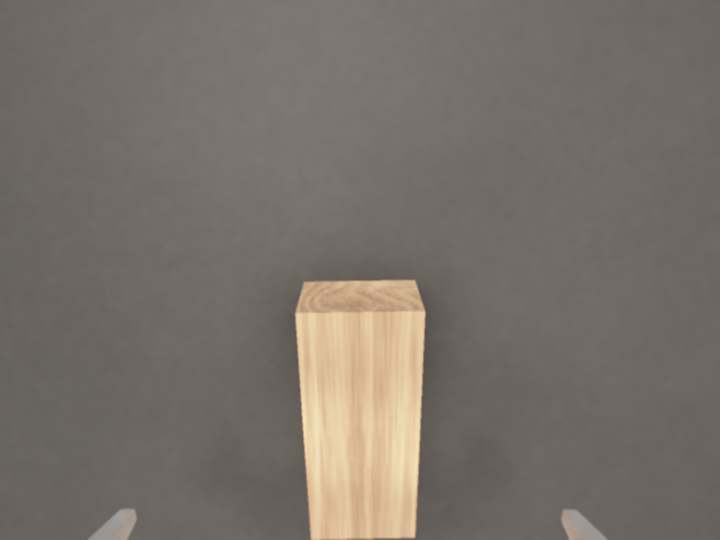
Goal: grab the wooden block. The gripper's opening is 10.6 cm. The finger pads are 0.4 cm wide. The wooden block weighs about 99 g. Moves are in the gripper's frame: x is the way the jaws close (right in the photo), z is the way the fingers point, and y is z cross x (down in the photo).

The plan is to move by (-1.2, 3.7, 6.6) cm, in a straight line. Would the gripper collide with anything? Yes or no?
No

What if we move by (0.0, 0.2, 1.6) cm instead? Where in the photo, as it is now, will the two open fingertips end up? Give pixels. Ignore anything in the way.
(163, 469) and (536, 470)

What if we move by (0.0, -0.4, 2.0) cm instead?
(165, 441) and (534, 443)
